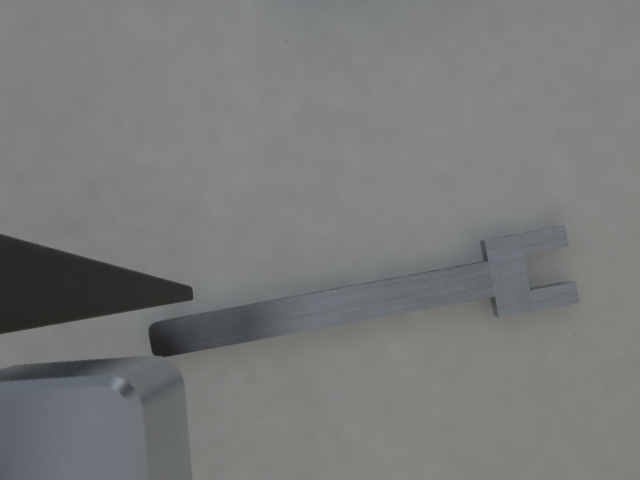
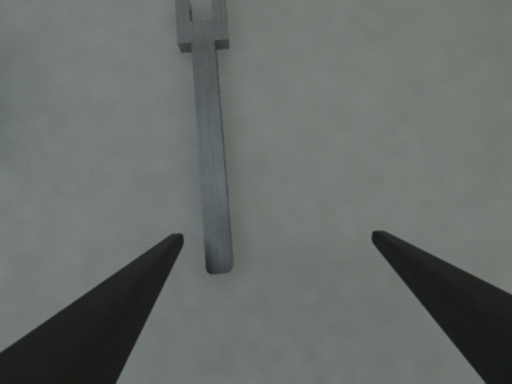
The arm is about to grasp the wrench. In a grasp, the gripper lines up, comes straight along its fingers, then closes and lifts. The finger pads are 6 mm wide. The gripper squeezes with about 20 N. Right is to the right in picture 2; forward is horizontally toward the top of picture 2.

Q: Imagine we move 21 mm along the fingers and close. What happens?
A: It swings in the fingers, since they grip too far from its center of mass.
